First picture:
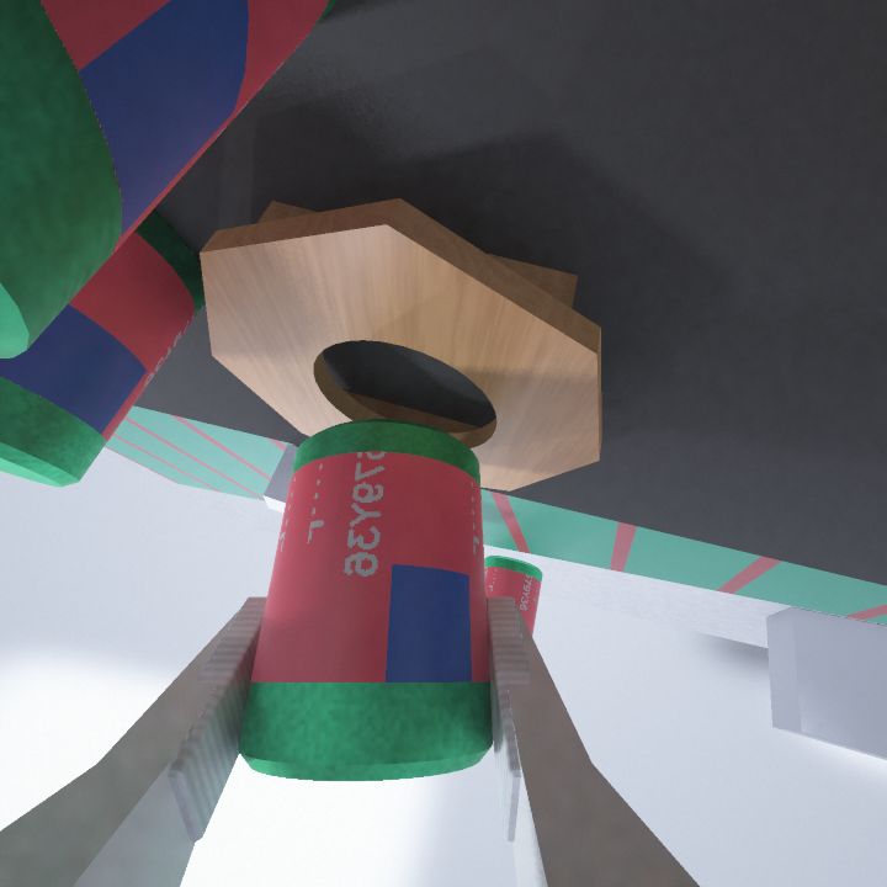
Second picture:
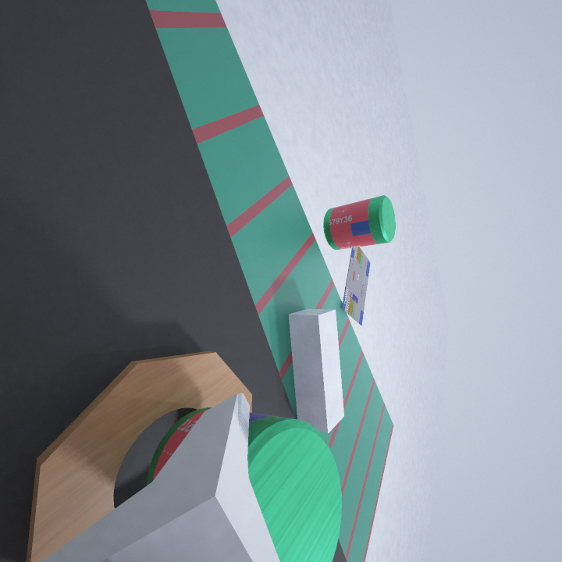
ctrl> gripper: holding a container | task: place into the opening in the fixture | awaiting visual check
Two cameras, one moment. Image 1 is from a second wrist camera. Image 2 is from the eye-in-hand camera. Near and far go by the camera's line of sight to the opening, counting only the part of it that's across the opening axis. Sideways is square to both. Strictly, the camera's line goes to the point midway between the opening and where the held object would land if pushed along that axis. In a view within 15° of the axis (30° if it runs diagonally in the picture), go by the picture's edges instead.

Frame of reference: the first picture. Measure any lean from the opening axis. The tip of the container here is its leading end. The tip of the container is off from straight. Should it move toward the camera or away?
toward

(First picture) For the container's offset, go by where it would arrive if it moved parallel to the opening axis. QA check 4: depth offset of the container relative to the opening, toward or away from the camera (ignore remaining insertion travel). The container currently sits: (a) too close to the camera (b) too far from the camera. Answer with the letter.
b

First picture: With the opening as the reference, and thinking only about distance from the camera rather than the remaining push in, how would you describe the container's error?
Further from the camera than the target

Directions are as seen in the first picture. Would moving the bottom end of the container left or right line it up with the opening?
left

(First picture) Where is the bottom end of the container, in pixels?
[389, 462]

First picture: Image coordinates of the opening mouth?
[404, 405]

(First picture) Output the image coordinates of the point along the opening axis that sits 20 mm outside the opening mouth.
[375, 483]

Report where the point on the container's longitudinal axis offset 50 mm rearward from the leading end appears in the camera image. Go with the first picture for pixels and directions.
[371, 718]

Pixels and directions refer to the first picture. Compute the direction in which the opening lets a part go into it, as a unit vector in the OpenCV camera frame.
[0.27, -0.87, 0.42]

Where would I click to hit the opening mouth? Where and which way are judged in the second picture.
[172, 464]

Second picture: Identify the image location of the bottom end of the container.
[201, 464]

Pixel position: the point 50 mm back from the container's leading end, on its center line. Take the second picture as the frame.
[281, 505]

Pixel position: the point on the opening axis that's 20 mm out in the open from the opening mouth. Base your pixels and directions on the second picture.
[200, 485]

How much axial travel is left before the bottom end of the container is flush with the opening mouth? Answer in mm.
12.4 mm

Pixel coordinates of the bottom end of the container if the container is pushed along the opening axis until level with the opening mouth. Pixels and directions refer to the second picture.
[184, 453]

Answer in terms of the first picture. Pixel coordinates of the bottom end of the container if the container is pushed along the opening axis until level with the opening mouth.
[406, 417]

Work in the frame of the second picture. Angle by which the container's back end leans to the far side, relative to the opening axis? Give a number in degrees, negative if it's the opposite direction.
-16

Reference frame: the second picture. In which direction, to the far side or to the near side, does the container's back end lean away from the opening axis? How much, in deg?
near side, 16°
